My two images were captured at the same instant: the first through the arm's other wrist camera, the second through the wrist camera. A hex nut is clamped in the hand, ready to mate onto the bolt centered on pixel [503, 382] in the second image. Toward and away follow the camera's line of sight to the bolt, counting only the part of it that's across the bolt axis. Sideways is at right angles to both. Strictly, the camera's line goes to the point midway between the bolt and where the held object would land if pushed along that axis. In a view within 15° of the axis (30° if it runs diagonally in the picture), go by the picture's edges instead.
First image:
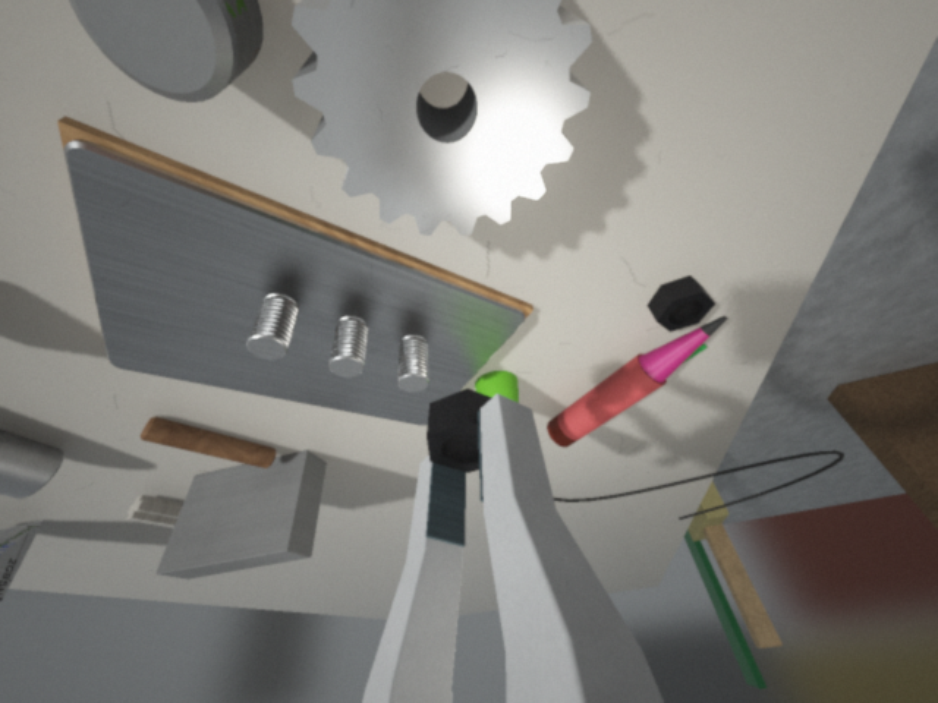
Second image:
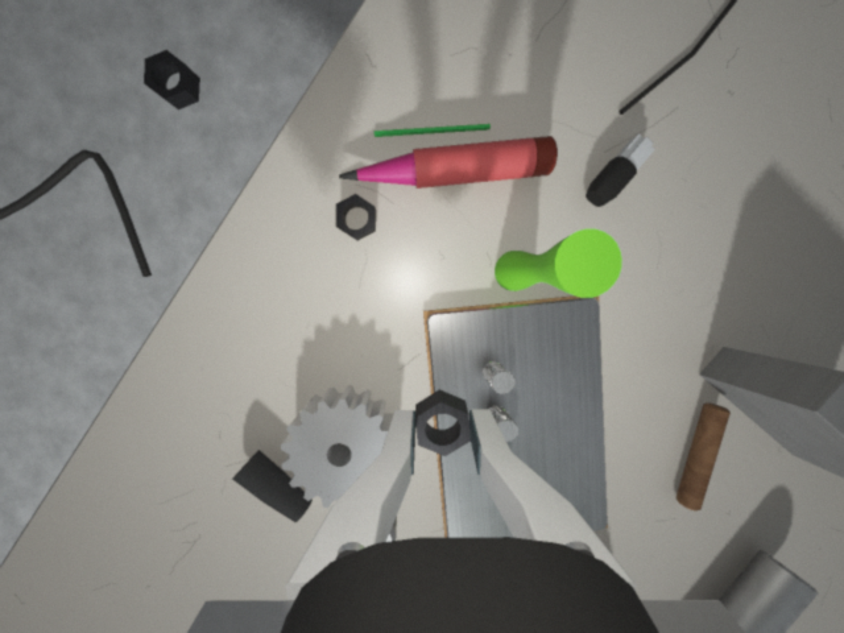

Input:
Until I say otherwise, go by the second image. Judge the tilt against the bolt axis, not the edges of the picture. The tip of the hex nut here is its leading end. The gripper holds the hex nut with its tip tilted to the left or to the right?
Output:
The tip is tilted to the right.
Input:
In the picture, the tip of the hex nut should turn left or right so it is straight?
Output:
left
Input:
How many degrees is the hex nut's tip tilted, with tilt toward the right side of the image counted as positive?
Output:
7.0°
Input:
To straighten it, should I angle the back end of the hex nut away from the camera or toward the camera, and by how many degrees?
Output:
Toward the camera, 5.8 degrees
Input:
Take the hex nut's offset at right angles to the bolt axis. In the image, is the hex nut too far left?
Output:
Yes
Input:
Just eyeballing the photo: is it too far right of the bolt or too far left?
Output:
It's too far left.
